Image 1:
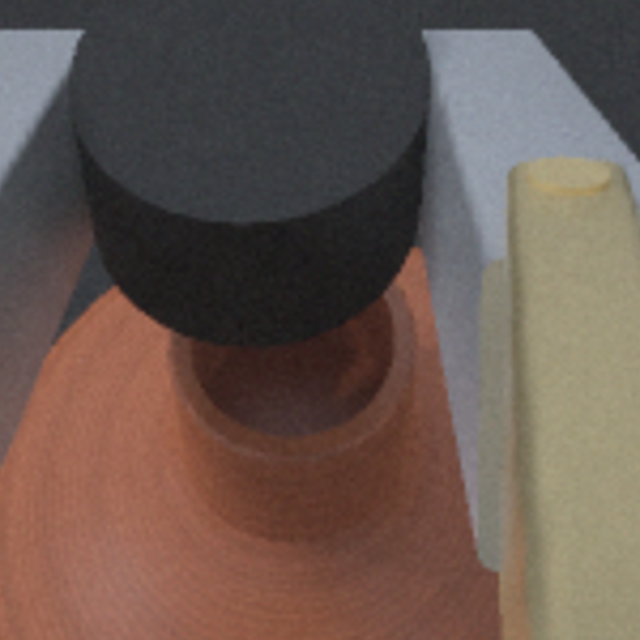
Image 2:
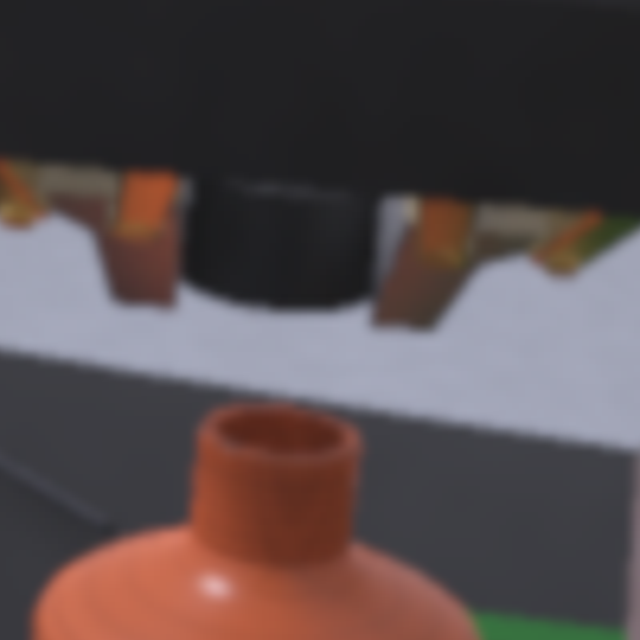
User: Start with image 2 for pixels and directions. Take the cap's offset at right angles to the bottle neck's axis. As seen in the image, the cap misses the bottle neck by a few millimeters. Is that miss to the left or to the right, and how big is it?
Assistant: To the left, 2.7 mm
